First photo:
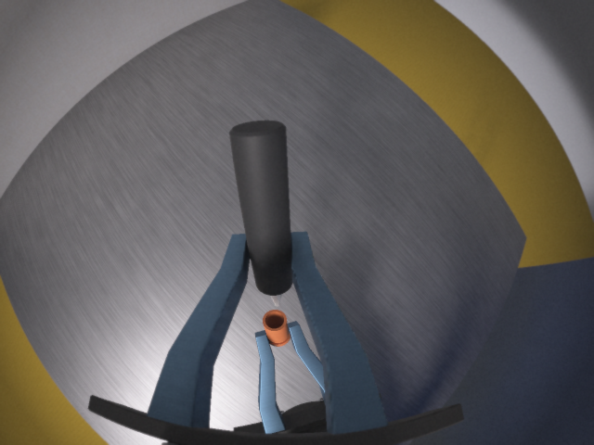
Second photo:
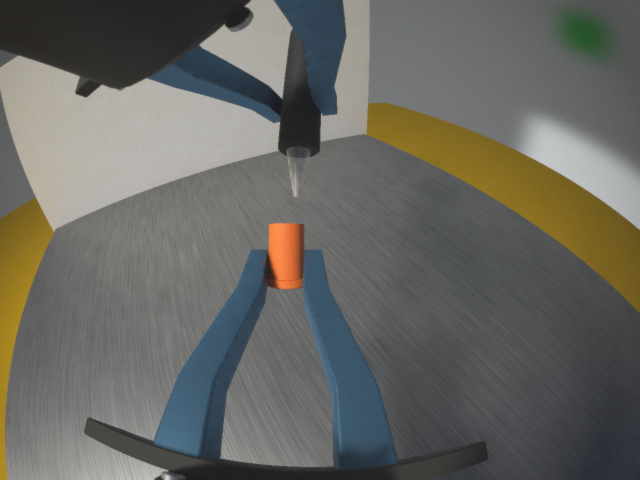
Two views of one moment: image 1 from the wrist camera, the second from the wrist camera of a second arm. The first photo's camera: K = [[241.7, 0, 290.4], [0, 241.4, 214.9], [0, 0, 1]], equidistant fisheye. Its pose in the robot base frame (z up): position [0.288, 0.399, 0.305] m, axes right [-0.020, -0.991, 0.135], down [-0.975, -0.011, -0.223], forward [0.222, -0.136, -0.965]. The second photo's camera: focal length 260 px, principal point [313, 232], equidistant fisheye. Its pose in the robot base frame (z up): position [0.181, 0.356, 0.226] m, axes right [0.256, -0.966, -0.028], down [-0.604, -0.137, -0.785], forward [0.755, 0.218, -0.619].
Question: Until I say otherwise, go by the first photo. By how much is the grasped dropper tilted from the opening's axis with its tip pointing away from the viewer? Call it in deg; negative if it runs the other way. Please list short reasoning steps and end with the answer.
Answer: Tip at [277, 305]
50 mm back along its center line: [268, 235]
If it were straight, that would be at [267, 244]
The difference has a component of 8.8 px away from the viewer
At about 1.78 px/mm, that's 8.8 / 1.78 = 4.9 mm
Its back end leans asin(4.9 / 50) = 6° that way, so its tip points toward the viewer
So: -6
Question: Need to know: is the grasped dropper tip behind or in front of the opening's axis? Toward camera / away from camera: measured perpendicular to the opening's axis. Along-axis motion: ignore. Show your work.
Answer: The first photo: tip at [277, 305], opening at [274, 320]
The second photo: tip at [296, 196], opening at [286, 224]
Let g be the gap along the axis, d the offset away from the first photo's camera, and s the offset to the right in the first photo
s ≈ 3.3 mm
In the first photo it looks 7.9 mm out along the axis: 0.43 g + 0.9 d - 0.02 s = 7.9
In the second photo it looks 11.3 mm out along the axis: 1.0 g - 0.02 d = 11.3
Solving: g = 11.4 mm, d = 3.4 mm
So: Behind
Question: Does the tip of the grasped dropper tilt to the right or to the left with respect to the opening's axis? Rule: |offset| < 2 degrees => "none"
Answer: none
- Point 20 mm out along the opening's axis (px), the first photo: [270, 304]
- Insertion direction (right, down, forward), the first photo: [0.04, 0.76, 0.65]
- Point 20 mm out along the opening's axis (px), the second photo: [286, 174]
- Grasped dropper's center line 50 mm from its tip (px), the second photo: [302, 95]
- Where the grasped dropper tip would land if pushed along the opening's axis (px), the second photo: [296, 224]
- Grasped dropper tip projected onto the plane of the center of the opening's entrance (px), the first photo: [279, 313]
